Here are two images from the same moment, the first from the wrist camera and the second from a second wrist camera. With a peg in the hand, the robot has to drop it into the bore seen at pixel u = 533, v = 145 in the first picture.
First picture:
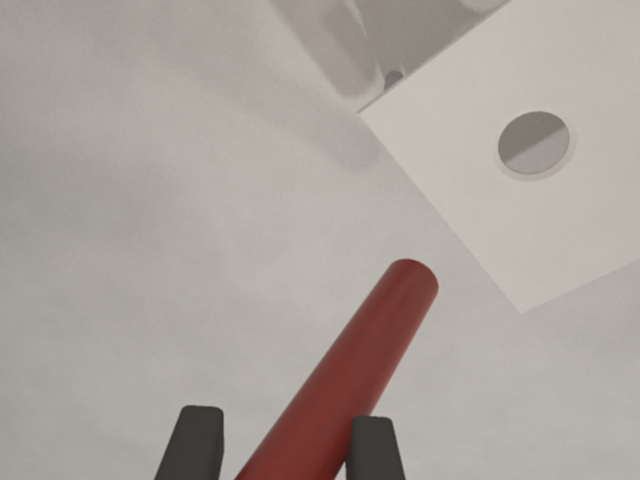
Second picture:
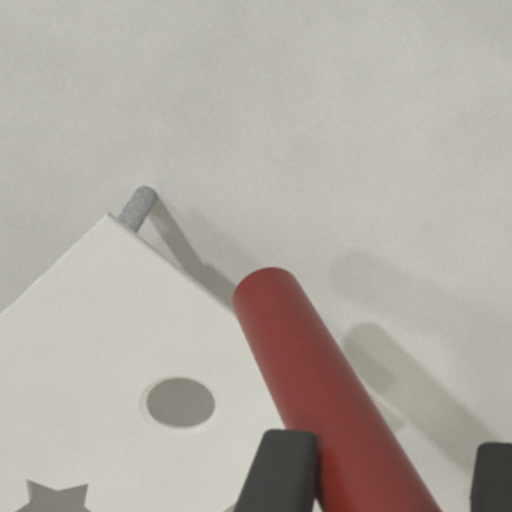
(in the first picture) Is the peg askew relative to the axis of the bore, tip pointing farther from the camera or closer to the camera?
farther
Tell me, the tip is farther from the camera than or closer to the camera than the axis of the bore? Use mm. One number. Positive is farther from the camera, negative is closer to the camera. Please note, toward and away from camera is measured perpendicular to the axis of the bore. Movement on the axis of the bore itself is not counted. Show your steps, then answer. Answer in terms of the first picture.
The first picture: tip at (413, 279), bore at (533, 145)
The second picture: tip at (264, 293), bore at (180, 406)
Let g be the gap along the axis, d the offset away from the first picture's camera, and s the offset to the right in the first picture
s ≈ -31.5 mm
In the first picture it looks 17.2 mm out along the axis: 0.45 g + 0.86 d + 0.24 s = 17.2
In the second picture it looks -23.9 mm out along the axis: 0.66 g - 0.58 d + 0.47 s = -23.9
Solving: g = 7.9 mm, d = 24.7 mm
Final answer: 24.7
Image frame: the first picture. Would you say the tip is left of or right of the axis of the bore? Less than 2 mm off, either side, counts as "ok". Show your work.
Tip at (413, 279), bore at (533, 145)
Gap along the axis ≈ 8.0 mm
Pushed straight in, it lands at (413, 260)
Its miss has a component of 138.2 px left
Scale that way ≈ 4.39 px/mm
Offset = 138.2 / 4.39 = 31.5 mm
Final answer: left
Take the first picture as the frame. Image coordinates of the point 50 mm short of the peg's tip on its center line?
(317, 429)
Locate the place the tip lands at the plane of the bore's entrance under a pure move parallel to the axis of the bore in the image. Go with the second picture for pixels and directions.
(268, 273)
